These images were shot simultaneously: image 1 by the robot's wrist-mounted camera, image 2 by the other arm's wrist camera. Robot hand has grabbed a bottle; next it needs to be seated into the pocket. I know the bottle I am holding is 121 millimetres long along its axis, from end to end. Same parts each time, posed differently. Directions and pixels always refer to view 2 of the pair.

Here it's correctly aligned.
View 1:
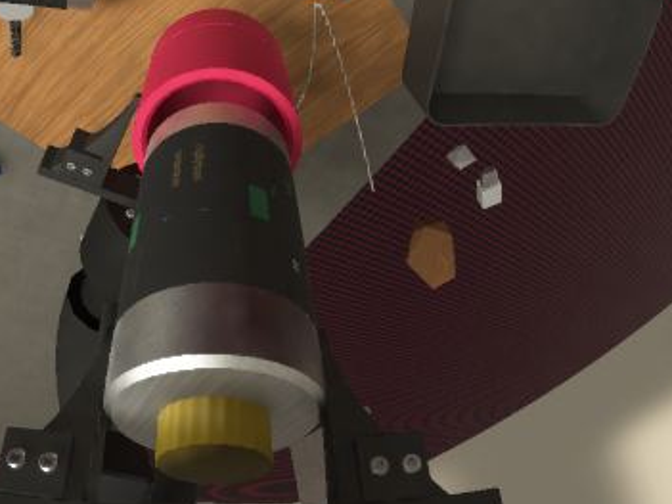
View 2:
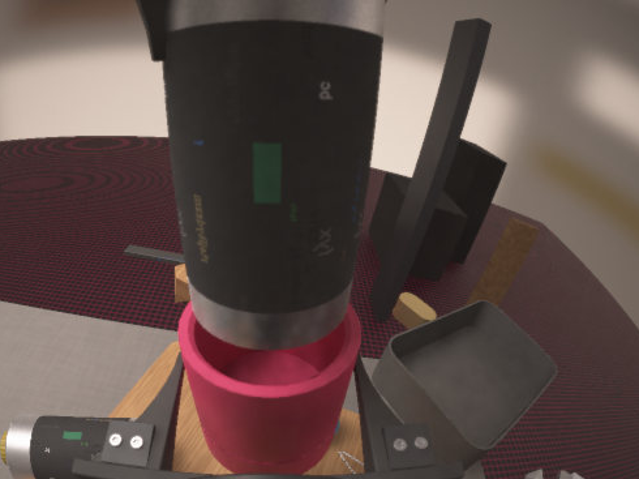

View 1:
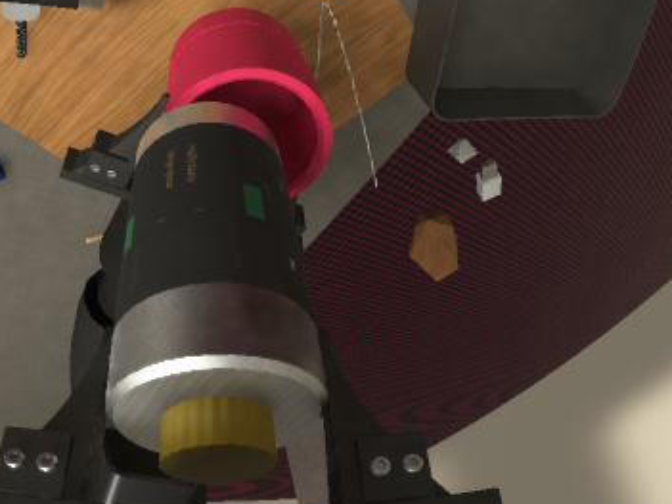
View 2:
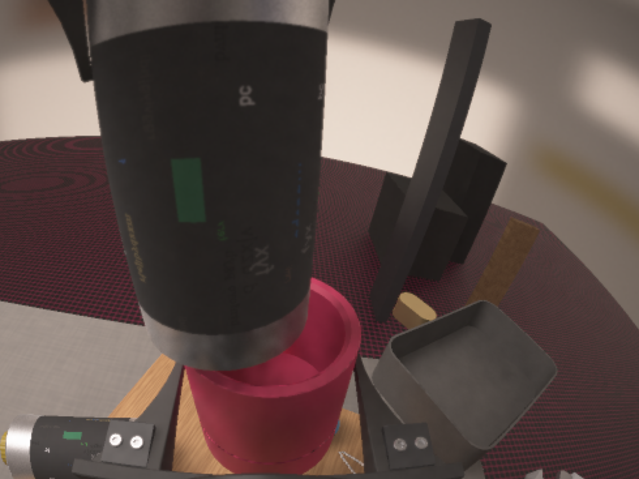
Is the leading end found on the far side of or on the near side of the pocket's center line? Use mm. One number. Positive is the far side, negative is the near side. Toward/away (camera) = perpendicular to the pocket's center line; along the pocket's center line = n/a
-6.4

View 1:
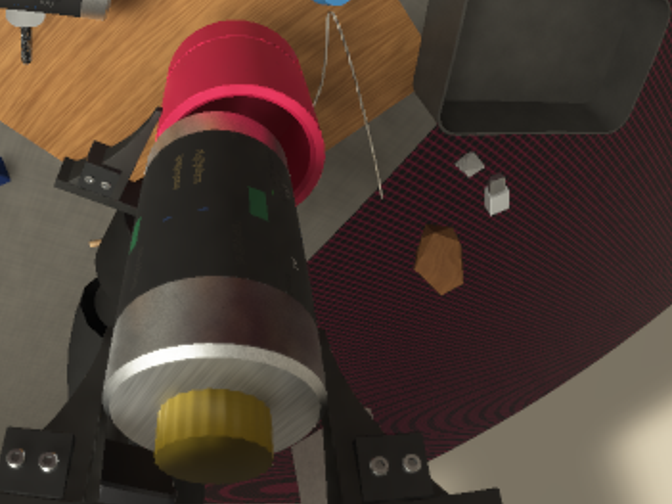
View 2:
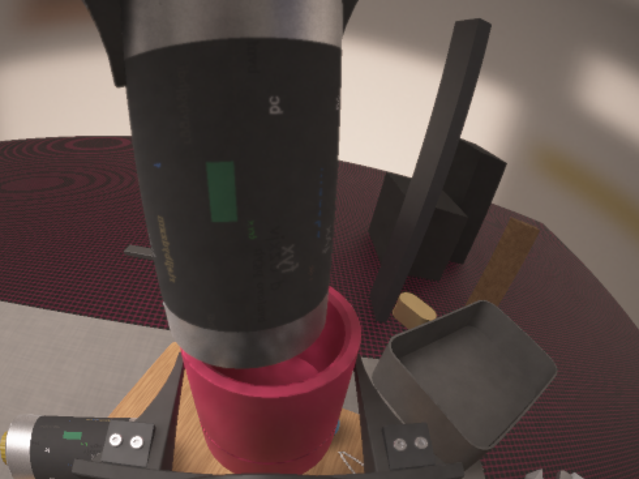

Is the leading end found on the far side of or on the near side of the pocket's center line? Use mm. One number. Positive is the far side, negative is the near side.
-4.2
